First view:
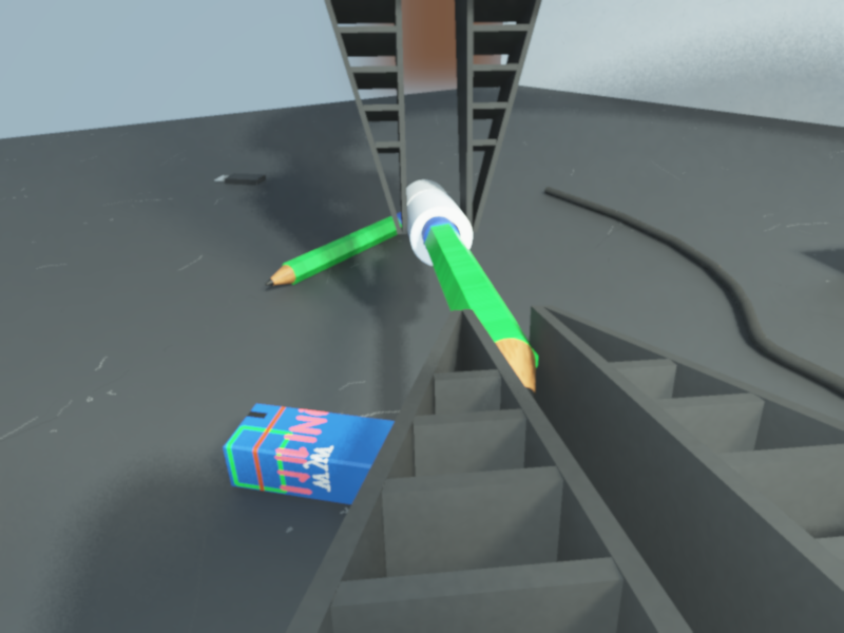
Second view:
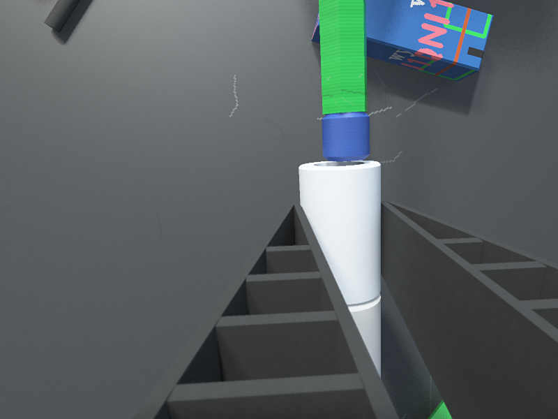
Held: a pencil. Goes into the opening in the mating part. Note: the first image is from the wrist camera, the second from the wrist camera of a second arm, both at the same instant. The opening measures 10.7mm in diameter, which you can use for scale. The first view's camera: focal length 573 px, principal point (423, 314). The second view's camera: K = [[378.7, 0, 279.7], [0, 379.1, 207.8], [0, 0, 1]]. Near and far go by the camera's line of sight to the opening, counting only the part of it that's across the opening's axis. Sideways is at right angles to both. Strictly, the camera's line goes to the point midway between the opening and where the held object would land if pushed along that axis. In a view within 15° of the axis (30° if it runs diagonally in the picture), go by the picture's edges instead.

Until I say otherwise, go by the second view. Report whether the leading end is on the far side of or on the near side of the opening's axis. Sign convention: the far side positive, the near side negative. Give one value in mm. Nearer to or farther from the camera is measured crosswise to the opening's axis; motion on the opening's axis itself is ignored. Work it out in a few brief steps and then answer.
The second view: leading end at (346, 159), opening at (338, 163)
The first view: leading end at (438, 232), opening at (441, 237)
Let g be the gap along the axis, d the offset away from the second view's camera, and s the offset to the right in the second view
s ≈ 1.5 mm
In the second view it looks 0.8 mm out along the axis: 1.0 g + 0.09 d = 0.8
In the first view it looks -1.9 mm out along the axis: 0.27 g + 0.75 d - 0.61 s = -1.9
Solving: g = 0.9 mm, d = -1.7 mm
So: -1.7
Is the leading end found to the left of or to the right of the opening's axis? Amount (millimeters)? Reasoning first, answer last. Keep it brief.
Leading end at (346, 159), opening at (338, 163)
Gap along the axis ≈ 0.9 mm
Pushed straight in, it lands at (346, 164)
Its miss has a component of 7.4 px right
Scale that way ≈ 4.89 px/mm
Offset = 7.4 / 4.89 = 1.5 mm
So: 1.5 mm right
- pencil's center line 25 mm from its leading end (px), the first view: (451, 256)
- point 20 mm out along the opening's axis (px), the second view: (336, 63)
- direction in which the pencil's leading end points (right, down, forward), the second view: [0.06, 0.98, 0.20]
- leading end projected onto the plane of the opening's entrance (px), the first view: (437, 231)
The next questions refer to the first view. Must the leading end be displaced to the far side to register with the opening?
yes
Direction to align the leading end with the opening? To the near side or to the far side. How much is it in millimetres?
2.2 mm to the far side
